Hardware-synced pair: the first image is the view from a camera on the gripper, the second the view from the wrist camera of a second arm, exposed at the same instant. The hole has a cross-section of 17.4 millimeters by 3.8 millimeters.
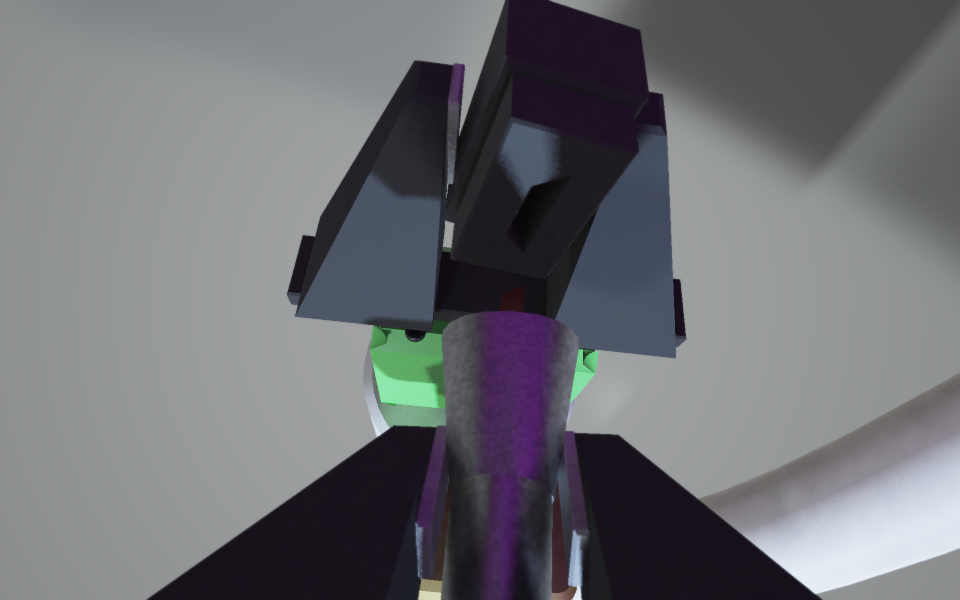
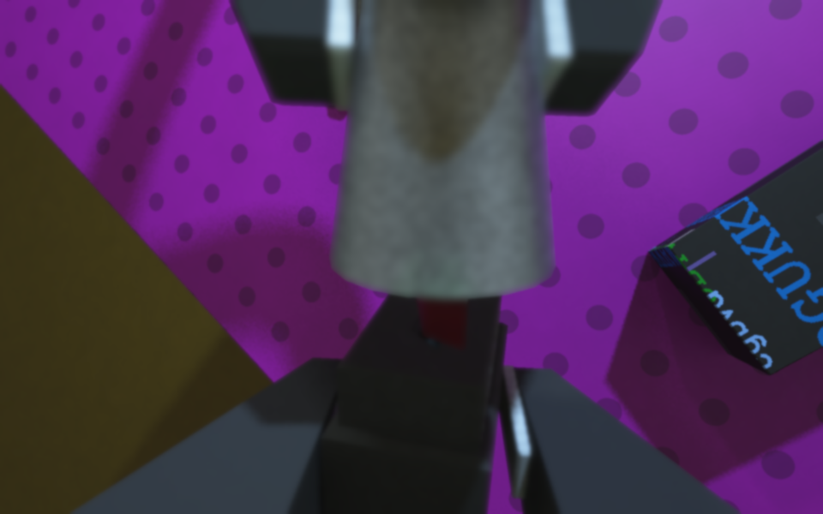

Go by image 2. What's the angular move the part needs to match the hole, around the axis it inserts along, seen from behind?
17.6 degrees clockwise

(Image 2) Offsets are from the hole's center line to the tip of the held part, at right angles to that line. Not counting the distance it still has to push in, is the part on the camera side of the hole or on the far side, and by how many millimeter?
On the camera side, 15 mm.

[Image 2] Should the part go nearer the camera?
No

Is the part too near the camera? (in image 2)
Yes
